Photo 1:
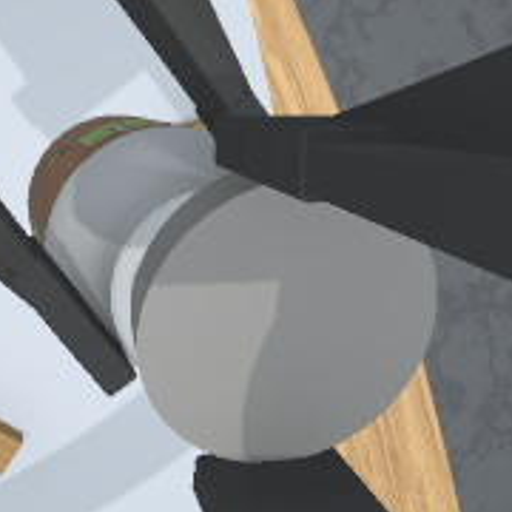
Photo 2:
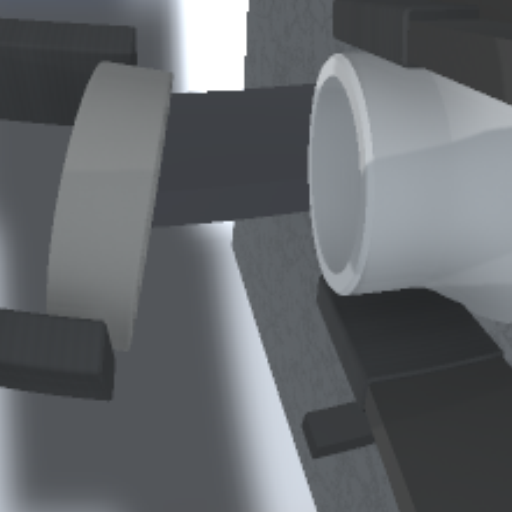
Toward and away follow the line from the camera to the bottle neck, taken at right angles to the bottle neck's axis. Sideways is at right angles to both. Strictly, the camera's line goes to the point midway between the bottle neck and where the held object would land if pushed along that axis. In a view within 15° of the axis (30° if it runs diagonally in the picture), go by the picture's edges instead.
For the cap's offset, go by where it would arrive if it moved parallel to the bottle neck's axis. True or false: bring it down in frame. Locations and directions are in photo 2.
False
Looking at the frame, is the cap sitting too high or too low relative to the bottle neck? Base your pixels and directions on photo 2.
Too low
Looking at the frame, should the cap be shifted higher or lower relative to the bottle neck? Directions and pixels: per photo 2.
Higher
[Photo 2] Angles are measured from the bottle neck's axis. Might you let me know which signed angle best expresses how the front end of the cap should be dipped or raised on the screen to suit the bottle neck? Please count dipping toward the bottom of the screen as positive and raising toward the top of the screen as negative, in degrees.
-8°
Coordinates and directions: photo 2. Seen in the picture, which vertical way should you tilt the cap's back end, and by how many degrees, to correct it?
Down, 8°
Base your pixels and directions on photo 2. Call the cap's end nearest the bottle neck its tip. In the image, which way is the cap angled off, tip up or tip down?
Tip down
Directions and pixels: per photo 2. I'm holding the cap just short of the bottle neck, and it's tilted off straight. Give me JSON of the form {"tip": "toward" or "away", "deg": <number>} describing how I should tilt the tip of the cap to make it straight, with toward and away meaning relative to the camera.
{"tip": "toward", "deg": 3}
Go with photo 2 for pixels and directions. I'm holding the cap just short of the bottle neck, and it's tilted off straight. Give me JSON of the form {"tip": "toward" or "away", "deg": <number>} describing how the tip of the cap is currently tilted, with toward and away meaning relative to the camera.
{"tip": "away", "deg": 3}
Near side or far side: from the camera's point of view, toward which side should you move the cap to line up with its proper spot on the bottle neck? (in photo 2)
Far side
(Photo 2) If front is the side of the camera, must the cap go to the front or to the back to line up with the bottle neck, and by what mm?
To the back, 3.9 mm.
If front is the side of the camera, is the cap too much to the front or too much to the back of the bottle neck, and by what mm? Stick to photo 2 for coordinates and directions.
Too much to the front, 3.9 mm.
